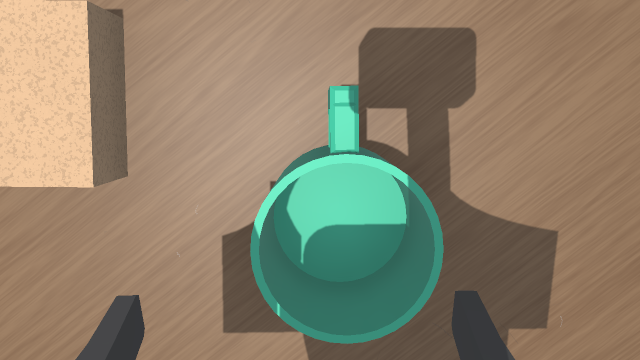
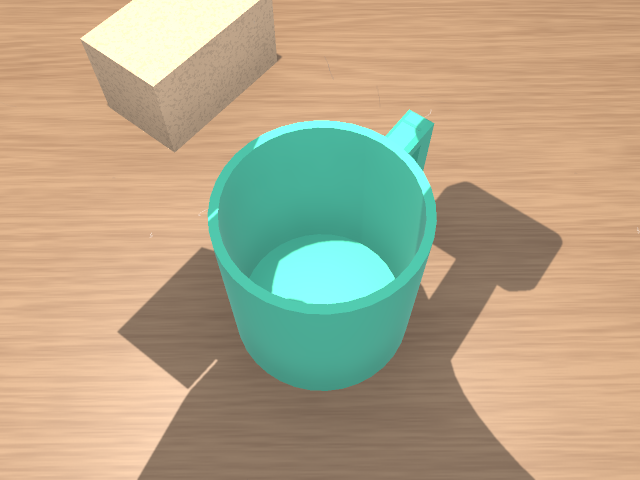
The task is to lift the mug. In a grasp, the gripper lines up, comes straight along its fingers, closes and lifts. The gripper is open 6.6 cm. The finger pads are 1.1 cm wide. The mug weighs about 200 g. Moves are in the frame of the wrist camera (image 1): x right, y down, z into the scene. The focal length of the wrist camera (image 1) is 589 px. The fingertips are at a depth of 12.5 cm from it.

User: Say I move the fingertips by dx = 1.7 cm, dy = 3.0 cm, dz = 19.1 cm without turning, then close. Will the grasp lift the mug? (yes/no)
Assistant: no

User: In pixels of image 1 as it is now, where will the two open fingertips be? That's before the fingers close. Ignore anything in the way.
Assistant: (281, 287) and (403, 285)

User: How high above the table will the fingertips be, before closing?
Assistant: 0.8 cm

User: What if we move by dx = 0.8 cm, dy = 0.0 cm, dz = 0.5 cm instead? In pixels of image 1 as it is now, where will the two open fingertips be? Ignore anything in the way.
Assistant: (184, 307) and (483, 302)

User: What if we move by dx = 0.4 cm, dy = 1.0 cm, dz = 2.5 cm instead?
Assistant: (188, 329) and (447, 326)

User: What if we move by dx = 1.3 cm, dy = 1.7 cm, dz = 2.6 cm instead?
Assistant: (221, 354) and (479, 350)
